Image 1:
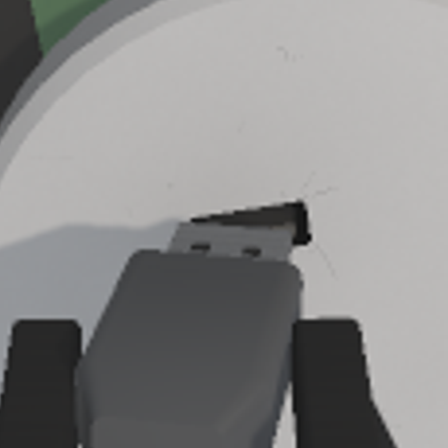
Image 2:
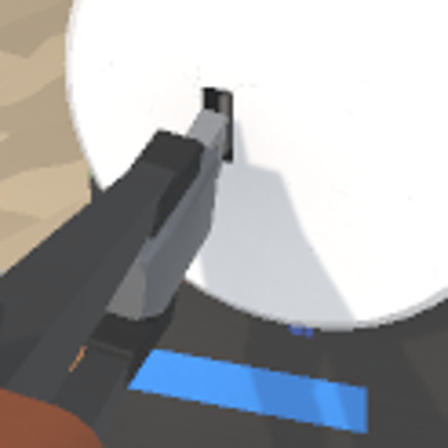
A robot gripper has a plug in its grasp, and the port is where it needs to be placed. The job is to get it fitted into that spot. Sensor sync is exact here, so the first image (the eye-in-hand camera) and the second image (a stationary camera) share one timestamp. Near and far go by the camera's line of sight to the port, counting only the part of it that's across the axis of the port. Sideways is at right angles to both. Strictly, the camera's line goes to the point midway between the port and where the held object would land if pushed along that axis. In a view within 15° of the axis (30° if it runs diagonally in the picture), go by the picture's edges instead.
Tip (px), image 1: (235, 244)
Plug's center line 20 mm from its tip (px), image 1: (200, 339)
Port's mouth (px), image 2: (217, 125)
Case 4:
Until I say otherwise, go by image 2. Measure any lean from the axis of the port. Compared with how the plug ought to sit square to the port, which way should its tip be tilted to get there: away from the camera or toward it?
Away from the camera
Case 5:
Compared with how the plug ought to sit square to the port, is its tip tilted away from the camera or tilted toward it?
Toward it
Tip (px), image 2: (211, 140)
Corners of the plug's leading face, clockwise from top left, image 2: (201, 107), (228, 115), (220, 174), (194, 166)
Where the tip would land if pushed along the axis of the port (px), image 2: (217, 134)
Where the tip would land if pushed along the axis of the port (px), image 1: (234, 233)
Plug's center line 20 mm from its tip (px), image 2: (168, 212)
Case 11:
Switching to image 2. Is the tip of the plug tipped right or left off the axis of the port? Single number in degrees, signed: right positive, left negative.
-7
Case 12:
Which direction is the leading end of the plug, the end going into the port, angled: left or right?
left
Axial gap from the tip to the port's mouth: 2.7 mm
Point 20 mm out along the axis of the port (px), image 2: (173, 174)
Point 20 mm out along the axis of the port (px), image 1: (254, 318)
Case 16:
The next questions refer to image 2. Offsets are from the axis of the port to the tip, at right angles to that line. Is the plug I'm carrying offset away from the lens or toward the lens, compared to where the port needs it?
It's offset away from the lens.
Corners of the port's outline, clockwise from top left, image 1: (186, 218), (305, 200), (312, 244), (195, 262)
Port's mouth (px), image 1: (249, 231)
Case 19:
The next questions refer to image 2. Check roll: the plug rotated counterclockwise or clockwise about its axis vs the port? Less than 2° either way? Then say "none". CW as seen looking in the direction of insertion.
Clockwise
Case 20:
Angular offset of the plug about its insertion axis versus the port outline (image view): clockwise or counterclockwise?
clockwise
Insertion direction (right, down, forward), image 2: [0.41, -0.26, 0.88]
